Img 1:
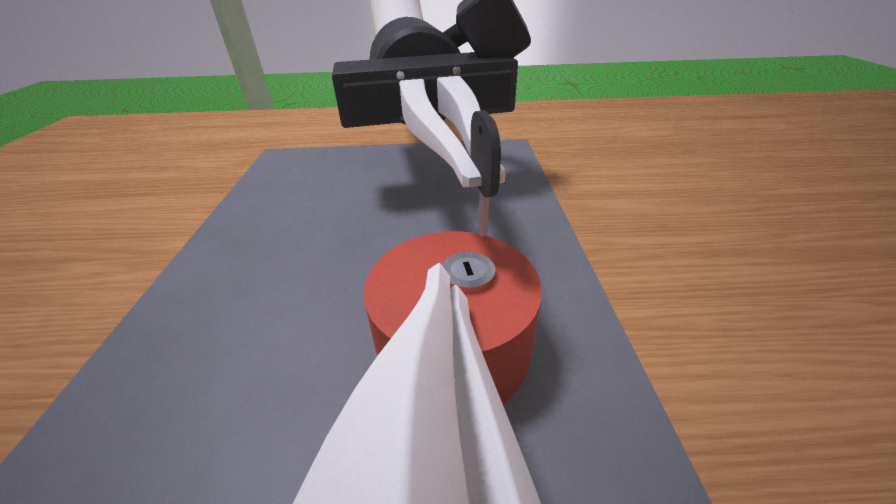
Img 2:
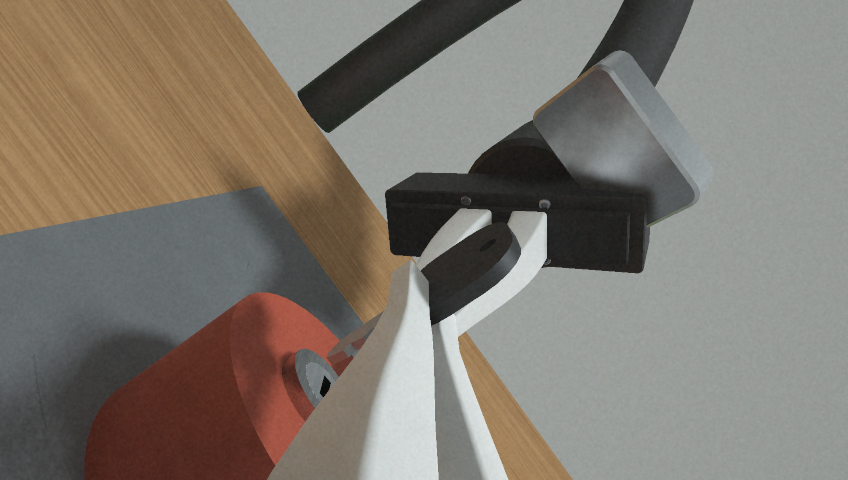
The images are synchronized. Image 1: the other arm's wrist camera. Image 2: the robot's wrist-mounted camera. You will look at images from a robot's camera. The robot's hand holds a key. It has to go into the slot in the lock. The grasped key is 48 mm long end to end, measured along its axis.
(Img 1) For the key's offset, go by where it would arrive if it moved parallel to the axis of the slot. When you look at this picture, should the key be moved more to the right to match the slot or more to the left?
left
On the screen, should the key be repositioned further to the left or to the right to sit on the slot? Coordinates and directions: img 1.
It should be repositioned further to the left.
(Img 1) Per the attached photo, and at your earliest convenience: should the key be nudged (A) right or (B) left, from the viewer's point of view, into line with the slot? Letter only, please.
B
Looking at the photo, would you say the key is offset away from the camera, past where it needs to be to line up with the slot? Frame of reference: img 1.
Yes
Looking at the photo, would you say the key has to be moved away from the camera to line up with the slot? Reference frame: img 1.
No
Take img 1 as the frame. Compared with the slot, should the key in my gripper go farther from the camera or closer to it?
It should go closer to the camera.
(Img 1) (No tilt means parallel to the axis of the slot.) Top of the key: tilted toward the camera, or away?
Away
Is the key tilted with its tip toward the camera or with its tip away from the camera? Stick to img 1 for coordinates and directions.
It's tilted 2° with its tip toward the camera.
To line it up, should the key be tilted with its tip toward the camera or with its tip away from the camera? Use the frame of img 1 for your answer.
Tilt it 2° with its tip away from the camera.
